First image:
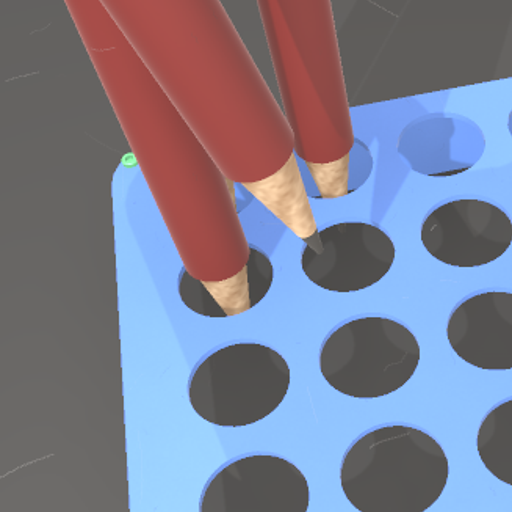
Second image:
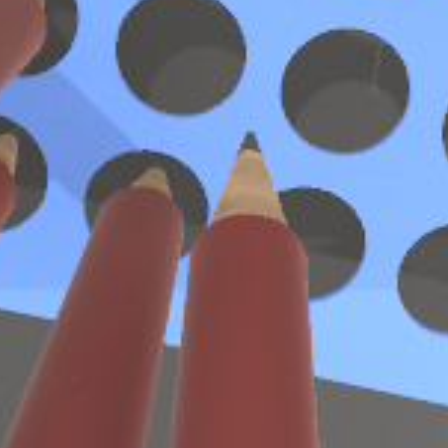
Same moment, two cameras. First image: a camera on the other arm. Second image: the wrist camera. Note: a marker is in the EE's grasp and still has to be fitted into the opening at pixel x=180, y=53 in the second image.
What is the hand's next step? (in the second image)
Tilt the marker's tail end 12° toward the top of the picture, pivoting on its leading end. Move the marker 13 mm to the left and 9 mm toward the top of the picture. Then slide it straight in.
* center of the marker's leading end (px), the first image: (320, 251)
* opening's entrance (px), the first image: (347, 253)
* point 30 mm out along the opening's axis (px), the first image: (329, 166)
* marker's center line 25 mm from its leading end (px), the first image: (276, 182)
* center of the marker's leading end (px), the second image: (250, 135)
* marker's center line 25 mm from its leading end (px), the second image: (248, 220)
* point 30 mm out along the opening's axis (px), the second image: (165, 96)
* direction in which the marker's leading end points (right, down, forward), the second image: [0.00, -0.48, 0.88]
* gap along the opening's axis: 20 mm
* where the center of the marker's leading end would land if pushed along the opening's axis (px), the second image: (251, 103)
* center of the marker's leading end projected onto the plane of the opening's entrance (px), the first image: (333, 304)
